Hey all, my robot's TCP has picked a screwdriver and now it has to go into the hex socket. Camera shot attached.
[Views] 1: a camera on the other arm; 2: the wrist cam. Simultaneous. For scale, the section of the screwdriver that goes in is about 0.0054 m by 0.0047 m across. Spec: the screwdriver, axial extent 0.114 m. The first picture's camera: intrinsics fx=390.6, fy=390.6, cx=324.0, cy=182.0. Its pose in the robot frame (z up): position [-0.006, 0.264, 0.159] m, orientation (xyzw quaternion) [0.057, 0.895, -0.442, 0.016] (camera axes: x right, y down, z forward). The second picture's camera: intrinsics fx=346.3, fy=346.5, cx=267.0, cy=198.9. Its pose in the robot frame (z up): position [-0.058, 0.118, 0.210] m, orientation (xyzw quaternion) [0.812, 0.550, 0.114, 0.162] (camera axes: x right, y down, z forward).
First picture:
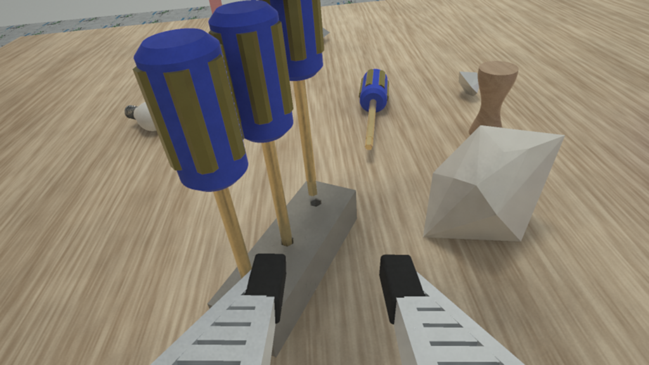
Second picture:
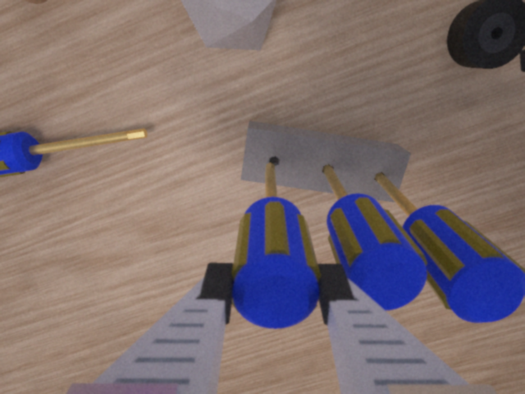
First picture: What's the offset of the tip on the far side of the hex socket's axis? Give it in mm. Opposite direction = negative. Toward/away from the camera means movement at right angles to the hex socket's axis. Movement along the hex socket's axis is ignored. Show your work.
The first picture: tip at (313, 193), hex socket at (315, 202)
The second picture: tip at (269, 166), hex socket at (274, 161)
Let g be the gap along the axis, d the offset away from the first picture's camera, and s the offset to the right in the first picture
s ≈ -0.8 mm
In the first picture it looks 4.9 mm out along the axis: 0.76 g + 0.65 d = 4.9
In the second picture it looks -2.6 mm across the axis (right is positive): -0.96 d - 0.29 s = -2.6
Solving: g = 3.9 mm, d = 2.9 mm
Answer: +2.9
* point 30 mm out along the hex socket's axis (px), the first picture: (310, 156)
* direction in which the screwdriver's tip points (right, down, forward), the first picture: [0.08, 0.79, 0.61]
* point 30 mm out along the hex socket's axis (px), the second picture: (275, 179)
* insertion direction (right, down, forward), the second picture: [-0.01, -0.39, 0.92]
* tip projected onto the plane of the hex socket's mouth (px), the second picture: (269, 164)
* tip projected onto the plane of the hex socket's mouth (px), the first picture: (313, 199)
